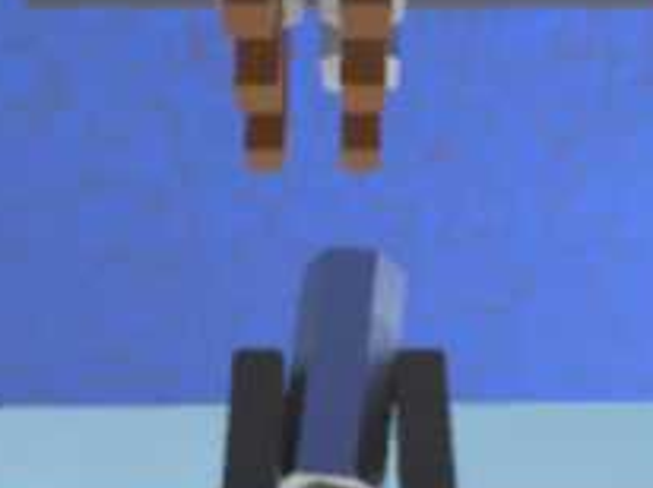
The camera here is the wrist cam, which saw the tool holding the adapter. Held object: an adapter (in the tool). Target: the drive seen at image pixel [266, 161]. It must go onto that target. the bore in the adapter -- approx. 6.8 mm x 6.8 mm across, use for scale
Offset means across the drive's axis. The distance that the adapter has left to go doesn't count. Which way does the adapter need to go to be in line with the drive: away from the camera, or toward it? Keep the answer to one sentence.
It needs to go away from the camera.
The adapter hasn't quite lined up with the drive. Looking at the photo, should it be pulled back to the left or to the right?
It should be pulled back to the left.
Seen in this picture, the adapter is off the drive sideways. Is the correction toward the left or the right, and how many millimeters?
Toward the left, 13.0 mm
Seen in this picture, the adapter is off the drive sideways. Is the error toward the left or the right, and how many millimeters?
Toward the right, 13.0 mm
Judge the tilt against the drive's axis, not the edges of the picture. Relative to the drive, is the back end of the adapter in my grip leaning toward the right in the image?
No
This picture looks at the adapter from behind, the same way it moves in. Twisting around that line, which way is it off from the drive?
Clockwise.
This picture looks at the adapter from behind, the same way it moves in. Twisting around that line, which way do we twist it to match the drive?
Counterclockwise.
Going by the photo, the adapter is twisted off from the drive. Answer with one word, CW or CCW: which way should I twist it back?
CCW
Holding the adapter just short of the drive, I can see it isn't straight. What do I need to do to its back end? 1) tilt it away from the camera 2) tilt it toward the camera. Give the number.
1
